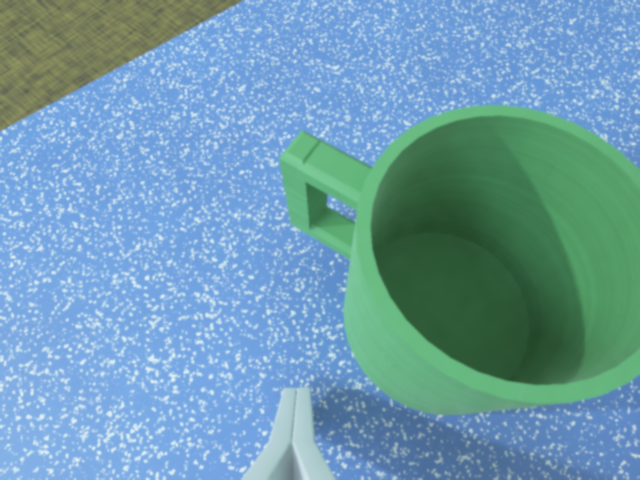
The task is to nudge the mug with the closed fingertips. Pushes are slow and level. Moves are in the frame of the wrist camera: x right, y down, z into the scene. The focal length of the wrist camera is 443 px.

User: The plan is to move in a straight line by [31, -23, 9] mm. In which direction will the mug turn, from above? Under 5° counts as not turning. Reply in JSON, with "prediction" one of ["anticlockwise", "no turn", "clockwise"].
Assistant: {"prediction": "no turn"}

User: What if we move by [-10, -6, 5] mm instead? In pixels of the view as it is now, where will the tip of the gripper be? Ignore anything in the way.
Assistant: [269, 384]

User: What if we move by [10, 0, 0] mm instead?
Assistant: [324, 407]

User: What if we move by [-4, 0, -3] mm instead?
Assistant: [286, 410]

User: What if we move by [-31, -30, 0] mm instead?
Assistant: [208, 321]

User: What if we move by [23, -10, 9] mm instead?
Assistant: [360, 371]

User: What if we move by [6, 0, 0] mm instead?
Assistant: [316, 407]
